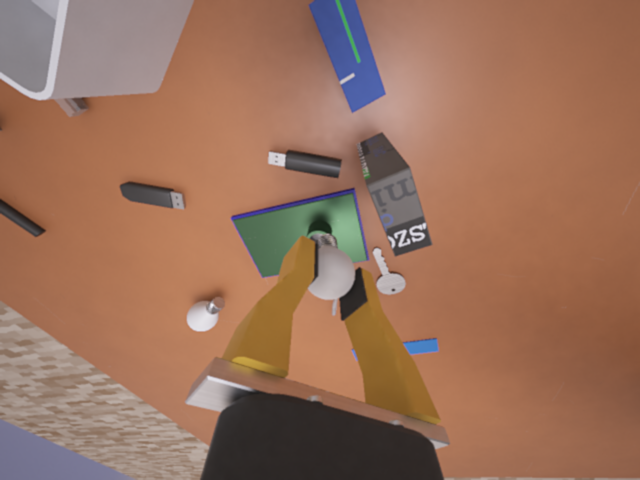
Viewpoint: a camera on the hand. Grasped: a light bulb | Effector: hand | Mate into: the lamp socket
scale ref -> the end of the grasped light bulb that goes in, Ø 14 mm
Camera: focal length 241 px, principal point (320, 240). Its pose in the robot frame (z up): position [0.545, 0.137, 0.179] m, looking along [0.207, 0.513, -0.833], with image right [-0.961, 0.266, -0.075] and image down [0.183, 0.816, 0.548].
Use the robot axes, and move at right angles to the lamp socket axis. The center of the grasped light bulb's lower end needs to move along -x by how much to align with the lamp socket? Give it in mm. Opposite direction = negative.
-9.6
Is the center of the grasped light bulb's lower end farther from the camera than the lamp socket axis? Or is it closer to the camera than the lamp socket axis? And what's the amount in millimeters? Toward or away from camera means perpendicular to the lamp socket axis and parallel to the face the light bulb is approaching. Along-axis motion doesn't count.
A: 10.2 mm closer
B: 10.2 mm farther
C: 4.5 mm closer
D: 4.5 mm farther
A
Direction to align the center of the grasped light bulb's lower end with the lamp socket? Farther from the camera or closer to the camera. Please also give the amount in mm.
farther, 10.2 mm
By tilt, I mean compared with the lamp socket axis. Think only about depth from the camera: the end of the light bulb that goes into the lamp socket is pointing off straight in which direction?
Toward the camera
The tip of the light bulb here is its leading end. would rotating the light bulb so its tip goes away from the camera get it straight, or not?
yes
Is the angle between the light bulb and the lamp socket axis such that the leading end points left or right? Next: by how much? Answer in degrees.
left, 5 degrees
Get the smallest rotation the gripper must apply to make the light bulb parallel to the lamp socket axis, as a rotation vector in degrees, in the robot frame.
[4, 3, 0]
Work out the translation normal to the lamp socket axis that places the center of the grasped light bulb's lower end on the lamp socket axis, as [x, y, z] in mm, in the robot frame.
[9.6, 7.2, 0.0]
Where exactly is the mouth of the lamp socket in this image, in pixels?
(318, 242)
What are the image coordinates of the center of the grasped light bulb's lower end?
(327, 241)
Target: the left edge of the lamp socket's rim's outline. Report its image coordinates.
(308, 240)
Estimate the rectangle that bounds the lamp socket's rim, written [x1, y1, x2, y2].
[308, 233, 328, 250]
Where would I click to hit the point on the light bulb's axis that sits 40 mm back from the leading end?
(329, 282)
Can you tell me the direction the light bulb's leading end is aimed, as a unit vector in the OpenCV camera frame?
[0.00, -0.59, 0.81]
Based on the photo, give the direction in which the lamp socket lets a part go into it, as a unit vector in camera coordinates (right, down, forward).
[0.08, -0.55, 0.83]
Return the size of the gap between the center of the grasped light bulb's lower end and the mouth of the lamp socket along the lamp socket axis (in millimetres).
12.7 mm
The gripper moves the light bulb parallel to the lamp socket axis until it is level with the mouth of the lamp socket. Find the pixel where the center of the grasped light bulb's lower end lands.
(328, 232)
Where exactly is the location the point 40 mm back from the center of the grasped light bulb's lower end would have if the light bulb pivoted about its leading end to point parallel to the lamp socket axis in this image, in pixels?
(324, 279)
